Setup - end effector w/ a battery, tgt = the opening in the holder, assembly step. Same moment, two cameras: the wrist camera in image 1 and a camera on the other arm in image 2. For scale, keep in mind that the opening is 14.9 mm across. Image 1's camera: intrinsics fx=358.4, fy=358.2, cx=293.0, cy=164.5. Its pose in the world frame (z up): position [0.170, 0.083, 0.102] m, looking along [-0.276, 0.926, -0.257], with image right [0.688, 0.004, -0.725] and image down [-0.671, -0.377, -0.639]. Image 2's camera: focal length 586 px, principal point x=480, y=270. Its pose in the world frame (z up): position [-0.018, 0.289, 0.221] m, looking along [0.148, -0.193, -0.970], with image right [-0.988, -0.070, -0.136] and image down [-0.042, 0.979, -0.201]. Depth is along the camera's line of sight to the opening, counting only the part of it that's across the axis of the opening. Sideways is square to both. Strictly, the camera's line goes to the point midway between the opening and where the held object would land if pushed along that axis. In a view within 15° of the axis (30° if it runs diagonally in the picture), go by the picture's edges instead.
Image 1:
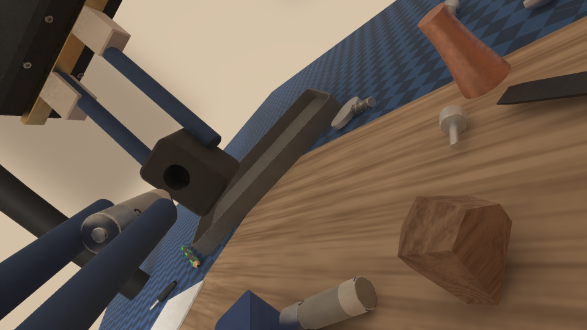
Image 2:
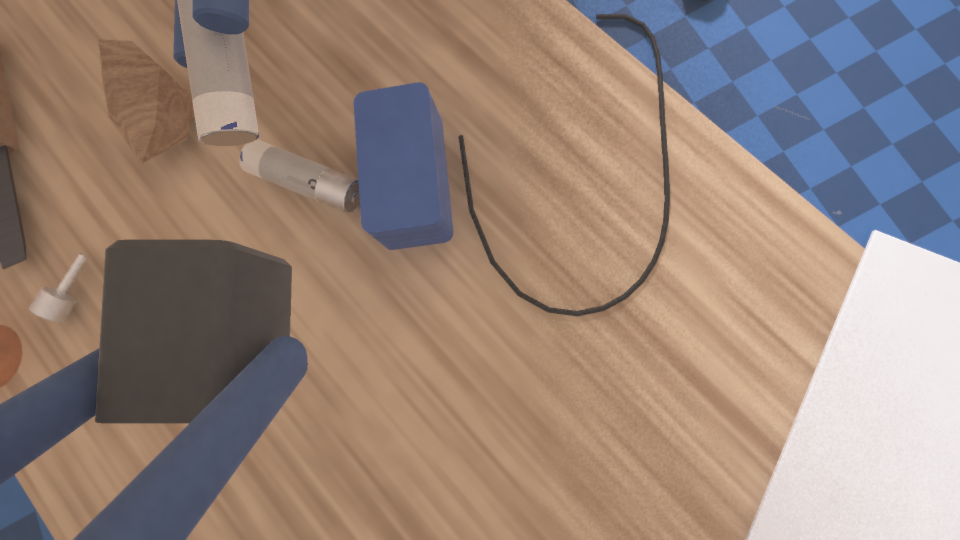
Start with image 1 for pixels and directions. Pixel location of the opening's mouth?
x=176, y=177

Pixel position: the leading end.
x=158, y=203

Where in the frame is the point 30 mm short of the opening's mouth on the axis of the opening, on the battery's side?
x=153, y=196

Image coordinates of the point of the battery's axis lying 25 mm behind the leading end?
x=134, y=216

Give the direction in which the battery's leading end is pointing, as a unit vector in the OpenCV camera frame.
[0.01, -0.10, 1.00]

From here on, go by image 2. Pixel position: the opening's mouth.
x=209, y=249

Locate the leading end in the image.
x=229, y=139

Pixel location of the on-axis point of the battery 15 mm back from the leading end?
x=220, y=80

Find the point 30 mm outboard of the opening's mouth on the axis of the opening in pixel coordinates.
x=214, y=129

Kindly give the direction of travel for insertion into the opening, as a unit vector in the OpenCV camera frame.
[0.00, 1.00, -0.09]

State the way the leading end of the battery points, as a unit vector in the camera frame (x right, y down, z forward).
[0.16, 0.99, -0.02]

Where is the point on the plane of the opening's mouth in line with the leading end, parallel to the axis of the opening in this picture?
x=224, y=251

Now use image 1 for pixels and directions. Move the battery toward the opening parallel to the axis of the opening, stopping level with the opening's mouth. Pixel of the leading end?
x=180, y=184

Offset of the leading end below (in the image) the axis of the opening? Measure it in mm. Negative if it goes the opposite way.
3.8

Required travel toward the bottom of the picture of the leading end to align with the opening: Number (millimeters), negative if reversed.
-3.8

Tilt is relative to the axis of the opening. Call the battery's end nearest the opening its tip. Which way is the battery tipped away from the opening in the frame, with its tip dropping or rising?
dropping

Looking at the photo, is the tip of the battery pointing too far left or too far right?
It's pointing too far left.

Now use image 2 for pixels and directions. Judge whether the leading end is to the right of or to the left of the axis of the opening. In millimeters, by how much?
3.4 mm right

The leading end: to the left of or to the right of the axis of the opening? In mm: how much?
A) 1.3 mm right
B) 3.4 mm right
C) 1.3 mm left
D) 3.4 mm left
B
